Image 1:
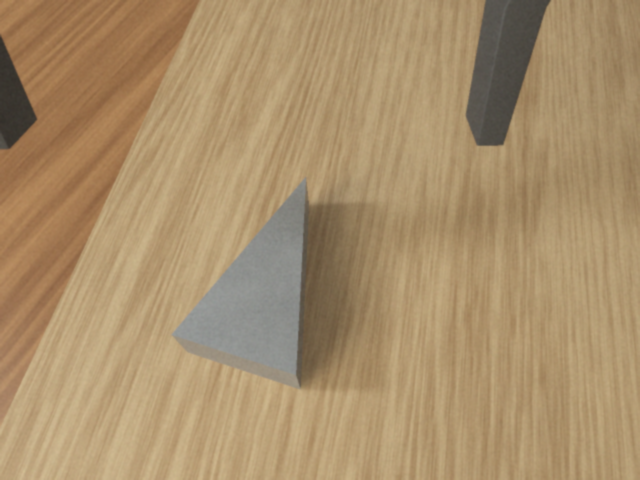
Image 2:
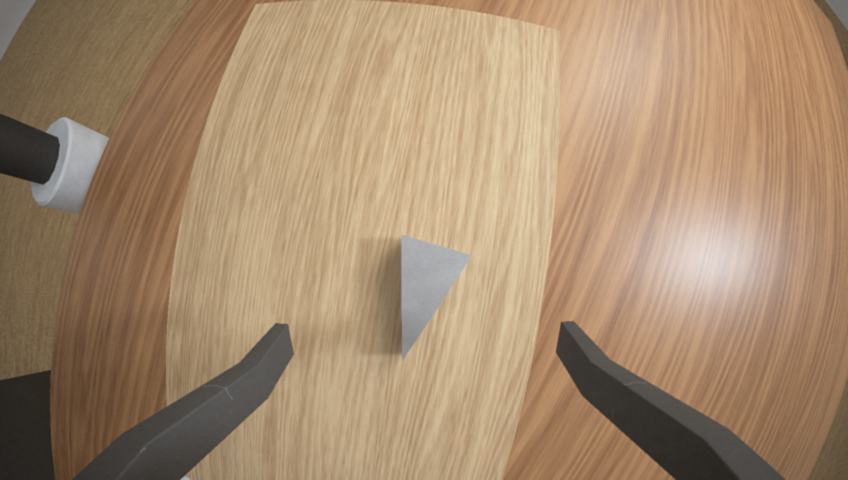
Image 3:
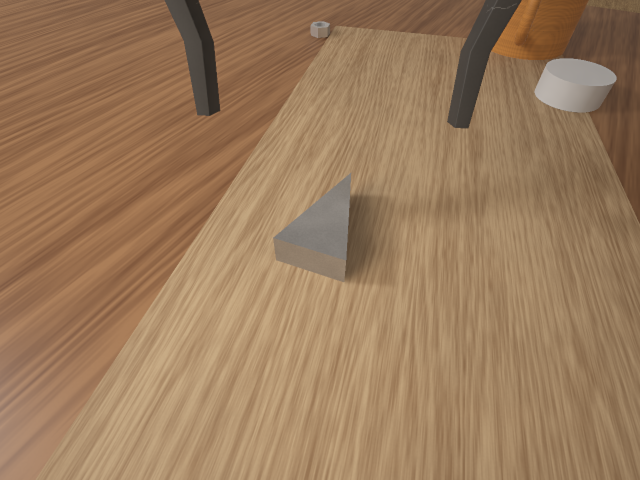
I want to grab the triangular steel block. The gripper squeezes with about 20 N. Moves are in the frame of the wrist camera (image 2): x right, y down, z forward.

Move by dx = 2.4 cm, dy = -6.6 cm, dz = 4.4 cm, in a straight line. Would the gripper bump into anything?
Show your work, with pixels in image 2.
Path of the gripper's tip: (424, 343) to (470, 189)
Height above the table: 6.2 cm to 2.4 cm
Nothing is in the way.
Answer: No
